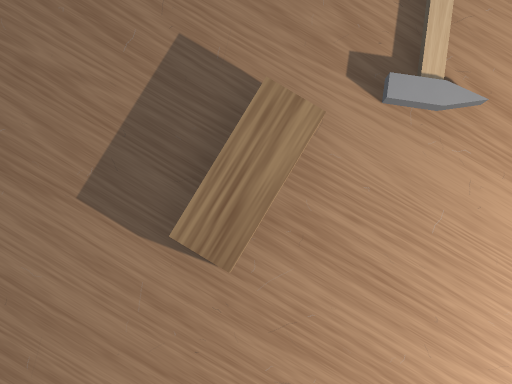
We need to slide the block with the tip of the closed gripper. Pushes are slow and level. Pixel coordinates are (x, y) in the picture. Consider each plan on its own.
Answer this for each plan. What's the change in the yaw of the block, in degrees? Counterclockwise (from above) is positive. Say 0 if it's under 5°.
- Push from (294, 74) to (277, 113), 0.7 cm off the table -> 0
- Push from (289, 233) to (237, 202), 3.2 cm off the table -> -21
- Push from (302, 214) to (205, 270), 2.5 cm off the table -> -14
